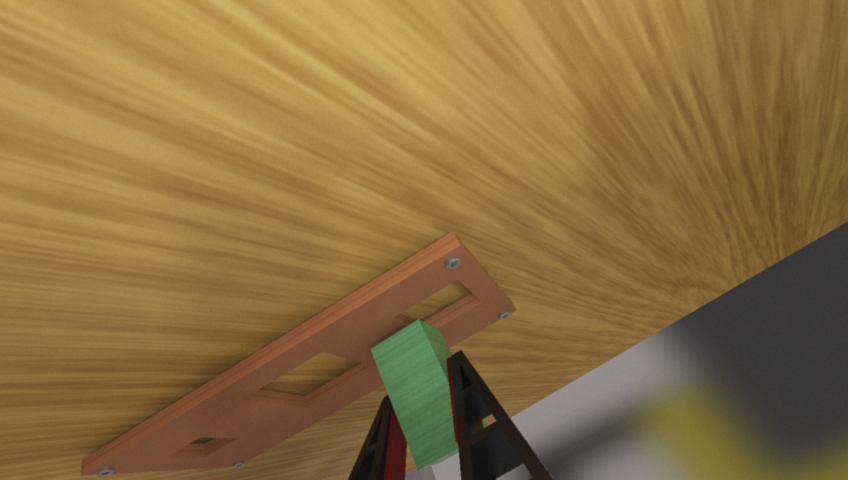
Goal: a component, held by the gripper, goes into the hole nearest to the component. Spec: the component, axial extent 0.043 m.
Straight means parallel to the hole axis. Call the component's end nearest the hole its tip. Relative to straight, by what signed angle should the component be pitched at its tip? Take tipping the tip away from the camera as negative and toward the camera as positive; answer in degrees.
-3.8°
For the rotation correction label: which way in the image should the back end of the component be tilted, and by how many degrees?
Left, 3.2°
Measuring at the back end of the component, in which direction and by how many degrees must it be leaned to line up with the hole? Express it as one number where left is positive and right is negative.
+3.2°
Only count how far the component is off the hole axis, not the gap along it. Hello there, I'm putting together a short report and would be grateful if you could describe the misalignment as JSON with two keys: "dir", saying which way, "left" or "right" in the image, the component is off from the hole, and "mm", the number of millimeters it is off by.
{"dir": "left", "mm": 16.2}
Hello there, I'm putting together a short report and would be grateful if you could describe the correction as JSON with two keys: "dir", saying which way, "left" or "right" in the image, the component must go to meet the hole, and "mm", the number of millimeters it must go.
{"dir": "right", "mm": 16.2}
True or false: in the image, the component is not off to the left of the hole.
False
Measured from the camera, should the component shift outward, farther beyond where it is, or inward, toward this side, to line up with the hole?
Inward
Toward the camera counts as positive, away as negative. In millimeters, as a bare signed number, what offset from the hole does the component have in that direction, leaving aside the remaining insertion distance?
-6.9
